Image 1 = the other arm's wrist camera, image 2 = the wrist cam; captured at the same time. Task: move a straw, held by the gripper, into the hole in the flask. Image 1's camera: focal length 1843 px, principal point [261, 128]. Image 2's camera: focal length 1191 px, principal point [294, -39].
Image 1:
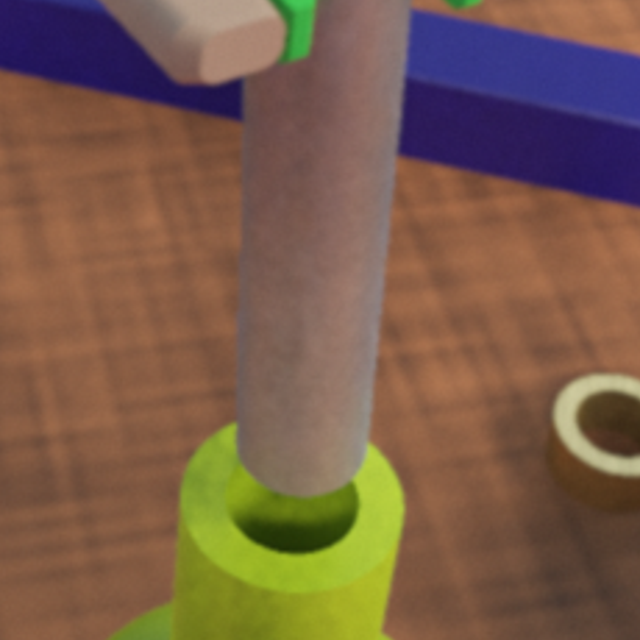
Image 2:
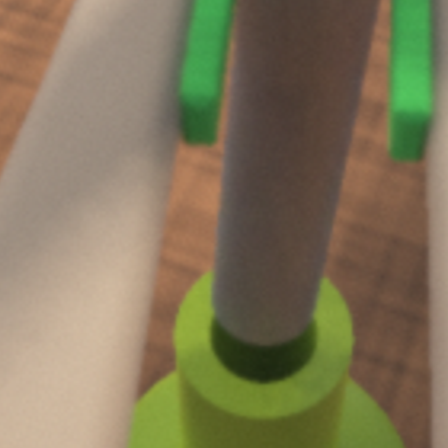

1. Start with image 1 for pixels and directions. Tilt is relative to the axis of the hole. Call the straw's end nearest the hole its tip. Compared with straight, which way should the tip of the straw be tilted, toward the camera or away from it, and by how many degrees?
Toward the camera, 2°
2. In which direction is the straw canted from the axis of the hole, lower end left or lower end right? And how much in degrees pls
Right, 3 deg
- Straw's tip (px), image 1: [301, 442]
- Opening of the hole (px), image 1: [292, 498]
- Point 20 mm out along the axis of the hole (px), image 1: [315, 326]
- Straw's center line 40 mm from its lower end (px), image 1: [325, 44]
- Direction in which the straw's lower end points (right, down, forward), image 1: [-0.02, 0.75, 0.67]
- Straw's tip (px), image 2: [264, 295]
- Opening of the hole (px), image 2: [264, 332]
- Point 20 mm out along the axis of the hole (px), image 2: [269, 217]
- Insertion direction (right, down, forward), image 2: [-0.04, 0.72, 0.69]
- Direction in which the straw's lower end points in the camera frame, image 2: [-0.10, 0.71, 0.69]
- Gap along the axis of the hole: 6.9 mm
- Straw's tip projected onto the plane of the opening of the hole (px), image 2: [262, 331]
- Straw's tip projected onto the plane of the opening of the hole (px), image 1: [293, 498]
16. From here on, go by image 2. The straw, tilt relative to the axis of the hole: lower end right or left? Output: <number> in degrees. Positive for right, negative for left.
-3
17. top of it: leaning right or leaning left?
right
